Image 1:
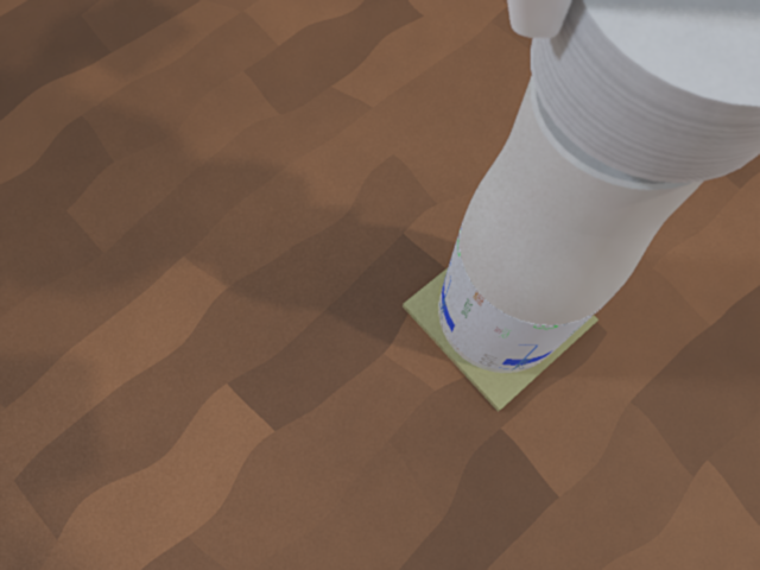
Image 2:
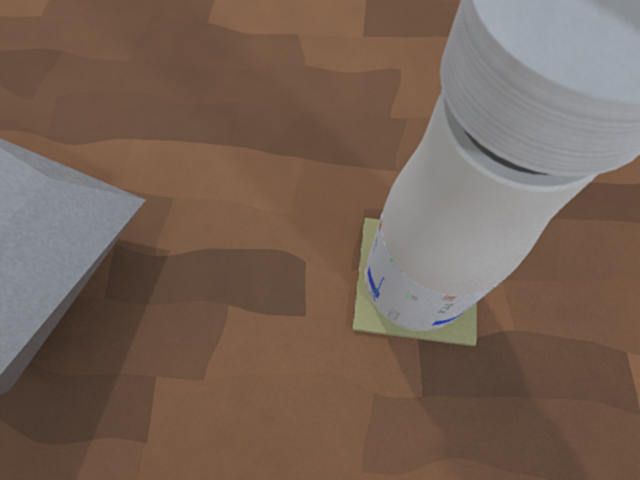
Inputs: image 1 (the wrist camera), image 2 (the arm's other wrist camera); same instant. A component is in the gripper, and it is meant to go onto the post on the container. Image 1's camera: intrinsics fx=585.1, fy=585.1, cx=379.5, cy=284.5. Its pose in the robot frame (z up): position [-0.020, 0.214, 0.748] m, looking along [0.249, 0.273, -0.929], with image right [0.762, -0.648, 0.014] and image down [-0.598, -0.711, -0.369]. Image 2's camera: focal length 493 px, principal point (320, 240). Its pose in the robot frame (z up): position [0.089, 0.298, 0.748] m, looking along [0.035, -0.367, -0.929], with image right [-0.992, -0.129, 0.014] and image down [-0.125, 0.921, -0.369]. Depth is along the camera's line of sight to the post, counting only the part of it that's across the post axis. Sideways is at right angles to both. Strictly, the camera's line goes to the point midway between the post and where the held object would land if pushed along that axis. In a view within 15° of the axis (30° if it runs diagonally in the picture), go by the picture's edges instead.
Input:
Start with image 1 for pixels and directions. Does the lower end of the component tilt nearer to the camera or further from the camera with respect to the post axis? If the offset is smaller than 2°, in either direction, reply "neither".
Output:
neither

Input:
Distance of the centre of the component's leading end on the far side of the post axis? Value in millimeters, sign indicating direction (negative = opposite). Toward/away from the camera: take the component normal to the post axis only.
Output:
-1

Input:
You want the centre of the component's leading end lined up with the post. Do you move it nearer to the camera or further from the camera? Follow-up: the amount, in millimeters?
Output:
1 mm further

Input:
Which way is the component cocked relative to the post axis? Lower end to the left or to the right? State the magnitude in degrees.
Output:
3° left

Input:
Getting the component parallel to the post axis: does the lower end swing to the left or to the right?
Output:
right
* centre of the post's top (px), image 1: (635, 97)
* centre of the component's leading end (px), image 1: (654, 71)
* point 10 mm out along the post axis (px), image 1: (663, 52)
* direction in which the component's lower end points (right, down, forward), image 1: [-0.05, 0.33, 0.94]
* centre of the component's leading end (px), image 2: (548, 84)
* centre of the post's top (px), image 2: (530, 109)
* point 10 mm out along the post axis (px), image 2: (554, 74)
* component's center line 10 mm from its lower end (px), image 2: (575, 40)
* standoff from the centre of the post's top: 7 mm
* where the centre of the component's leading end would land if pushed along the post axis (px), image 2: (532, 107)
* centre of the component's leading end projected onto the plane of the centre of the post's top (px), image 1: (636, 100)
